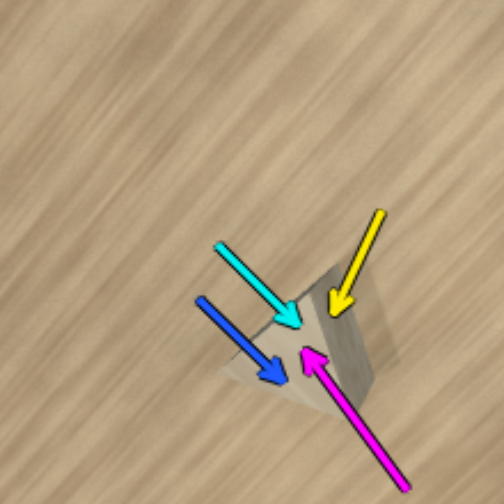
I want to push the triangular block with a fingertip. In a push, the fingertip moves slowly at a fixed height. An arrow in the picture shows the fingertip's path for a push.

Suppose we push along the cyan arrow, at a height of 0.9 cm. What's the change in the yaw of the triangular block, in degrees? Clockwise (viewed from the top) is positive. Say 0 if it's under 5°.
0
